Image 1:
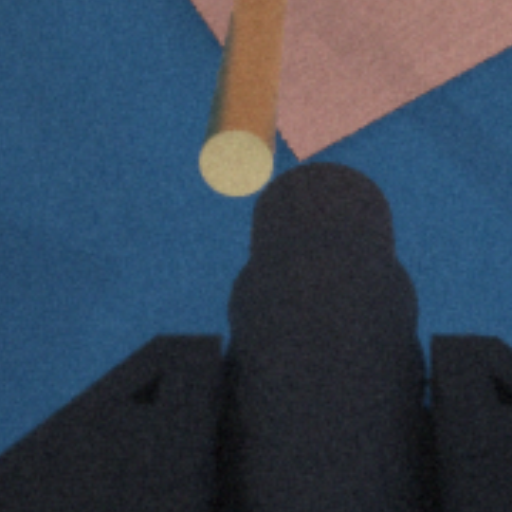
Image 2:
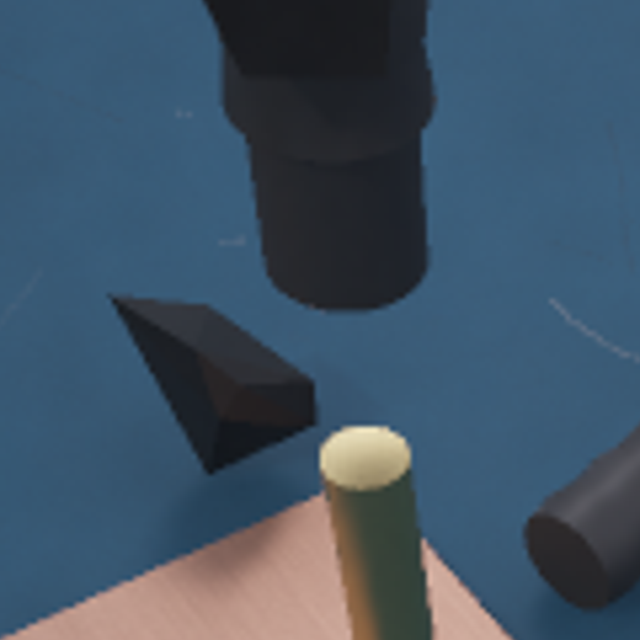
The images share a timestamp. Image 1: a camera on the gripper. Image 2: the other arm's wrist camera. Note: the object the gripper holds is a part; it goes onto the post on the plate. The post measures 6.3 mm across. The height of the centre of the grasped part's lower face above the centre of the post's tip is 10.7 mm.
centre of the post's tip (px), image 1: (236, 163)
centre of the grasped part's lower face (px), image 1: (321, 222)
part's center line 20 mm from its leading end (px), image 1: (324, 379)
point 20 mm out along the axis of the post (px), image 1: (218, 281)
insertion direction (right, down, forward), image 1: [0.00, -0.37, 0.93]
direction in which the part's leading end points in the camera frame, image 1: [-0.01, -0.41, 0.91]
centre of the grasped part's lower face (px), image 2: (347, 262)
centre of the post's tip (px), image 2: (364, 457)
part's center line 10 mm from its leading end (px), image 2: (333, 132)
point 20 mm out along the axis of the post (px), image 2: (325, 216)
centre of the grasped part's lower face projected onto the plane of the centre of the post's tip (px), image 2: (366, 386)
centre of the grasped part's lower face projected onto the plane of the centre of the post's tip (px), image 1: (322, 164)

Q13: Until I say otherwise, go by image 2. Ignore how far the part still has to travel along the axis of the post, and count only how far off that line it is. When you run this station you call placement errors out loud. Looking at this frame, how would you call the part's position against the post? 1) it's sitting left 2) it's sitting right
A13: 2

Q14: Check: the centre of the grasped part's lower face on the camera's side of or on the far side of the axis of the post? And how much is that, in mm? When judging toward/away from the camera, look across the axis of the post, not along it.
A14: 7 mm to the far side

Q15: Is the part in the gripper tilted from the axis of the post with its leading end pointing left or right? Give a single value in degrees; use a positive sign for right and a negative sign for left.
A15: -2

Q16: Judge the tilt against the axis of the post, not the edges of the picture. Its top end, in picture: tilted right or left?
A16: right
